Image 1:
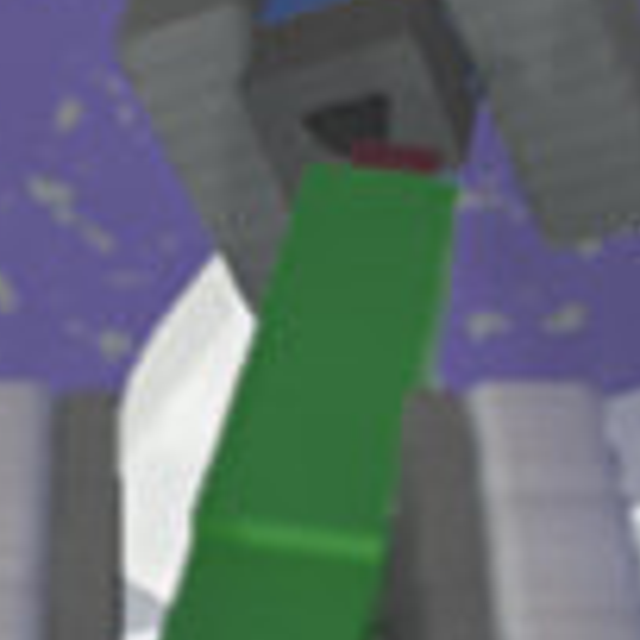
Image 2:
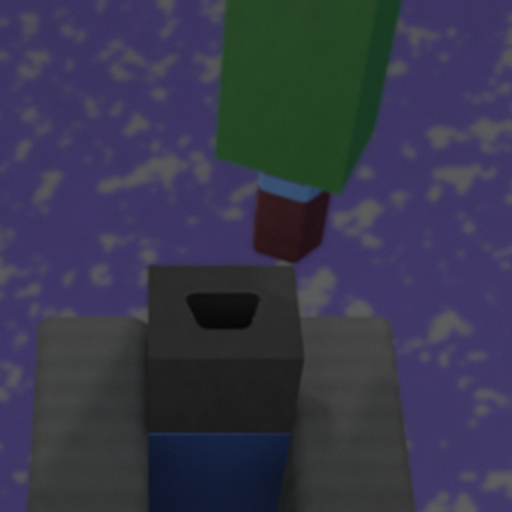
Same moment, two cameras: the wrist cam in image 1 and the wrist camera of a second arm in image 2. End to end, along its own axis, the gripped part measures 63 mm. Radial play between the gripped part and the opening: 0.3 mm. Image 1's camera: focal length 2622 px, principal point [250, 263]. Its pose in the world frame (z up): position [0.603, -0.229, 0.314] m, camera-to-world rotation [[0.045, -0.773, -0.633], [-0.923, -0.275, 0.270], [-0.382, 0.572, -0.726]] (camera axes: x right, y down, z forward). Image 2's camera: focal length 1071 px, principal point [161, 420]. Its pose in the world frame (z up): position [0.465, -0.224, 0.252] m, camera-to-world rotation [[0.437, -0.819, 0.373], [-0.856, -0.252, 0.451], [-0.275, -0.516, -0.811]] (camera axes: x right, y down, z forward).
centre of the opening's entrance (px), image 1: [351, 128]
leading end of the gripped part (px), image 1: [397, 166]
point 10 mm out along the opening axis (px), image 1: [331, 201]
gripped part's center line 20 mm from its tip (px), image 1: [356, 317]
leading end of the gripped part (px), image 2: [281, 245]
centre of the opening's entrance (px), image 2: [223, 310]
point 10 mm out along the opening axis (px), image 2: [231, 216]
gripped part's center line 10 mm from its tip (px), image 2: [297, 130]
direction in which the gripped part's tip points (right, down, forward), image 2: [-0.02, 0.62, 0.79]
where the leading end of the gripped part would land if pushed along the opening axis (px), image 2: [272, 312]
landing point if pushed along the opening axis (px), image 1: [408, 114]
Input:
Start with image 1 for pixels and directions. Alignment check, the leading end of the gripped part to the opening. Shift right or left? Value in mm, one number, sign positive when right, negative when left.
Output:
-3.3
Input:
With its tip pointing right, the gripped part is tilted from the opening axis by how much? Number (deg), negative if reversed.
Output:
1
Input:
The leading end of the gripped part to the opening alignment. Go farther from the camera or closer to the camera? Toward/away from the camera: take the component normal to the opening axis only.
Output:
farther
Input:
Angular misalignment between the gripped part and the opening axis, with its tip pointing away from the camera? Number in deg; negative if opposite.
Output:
3
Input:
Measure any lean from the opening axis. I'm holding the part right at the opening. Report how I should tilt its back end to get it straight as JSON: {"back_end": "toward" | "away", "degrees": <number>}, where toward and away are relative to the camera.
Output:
{"back_end": "away", "degrees": 3}
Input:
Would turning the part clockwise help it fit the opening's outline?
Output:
No.
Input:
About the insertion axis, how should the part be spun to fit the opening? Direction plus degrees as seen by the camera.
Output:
CCW 25°
